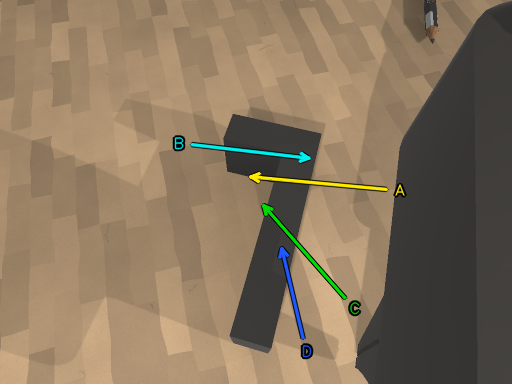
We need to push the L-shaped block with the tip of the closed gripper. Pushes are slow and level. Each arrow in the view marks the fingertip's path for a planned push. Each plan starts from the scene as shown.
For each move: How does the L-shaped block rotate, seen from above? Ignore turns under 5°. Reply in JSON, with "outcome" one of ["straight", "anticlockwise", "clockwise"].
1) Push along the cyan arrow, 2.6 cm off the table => {"outcome": "clockwise"}
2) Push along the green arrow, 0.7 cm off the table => {"outcome": "straight"}
